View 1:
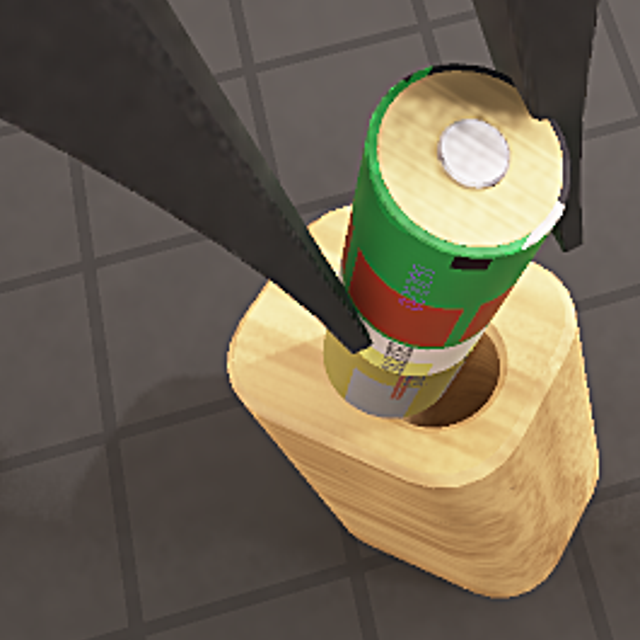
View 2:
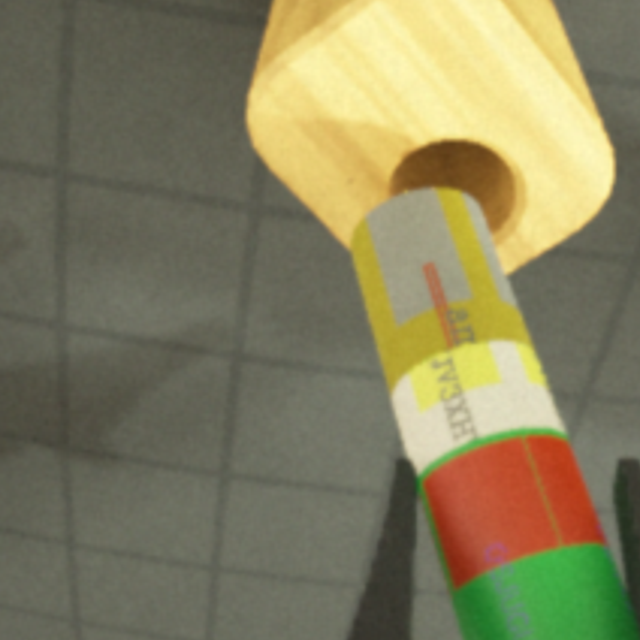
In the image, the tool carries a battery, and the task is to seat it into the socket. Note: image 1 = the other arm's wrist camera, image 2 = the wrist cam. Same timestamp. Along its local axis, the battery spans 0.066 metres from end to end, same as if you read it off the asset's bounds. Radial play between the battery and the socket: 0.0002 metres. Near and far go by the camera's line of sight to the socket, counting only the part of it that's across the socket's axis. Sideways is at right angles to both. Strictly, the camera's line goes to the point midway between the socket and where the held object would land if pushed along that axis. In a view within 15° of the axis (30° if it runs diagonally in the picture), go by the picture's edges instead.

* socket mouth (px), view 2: (452,200)
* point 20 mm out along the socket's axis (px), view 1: (407,297)
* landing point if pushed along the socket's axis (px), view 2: (414,199)
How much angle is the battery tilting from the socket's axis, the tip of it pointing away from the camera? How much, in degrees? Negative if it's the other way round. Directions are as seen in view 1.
+19
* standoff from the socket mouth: 7.8 mm
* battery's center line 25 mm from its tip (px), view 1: (413,300)
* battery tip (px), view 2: (416,230)
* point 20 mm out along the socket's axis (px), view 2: (462,285)
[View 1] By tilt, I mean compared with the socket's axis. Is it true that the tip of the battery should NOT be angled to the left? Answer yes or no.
yes
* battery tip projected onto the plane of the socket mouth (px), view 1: (401,380)
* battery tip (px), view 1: (389,355)
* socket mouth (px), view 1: (436,366)
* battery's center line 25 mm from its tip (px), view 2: (467,389)
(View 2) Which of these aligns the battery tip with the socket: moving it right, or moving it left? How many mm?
5.4 mm right
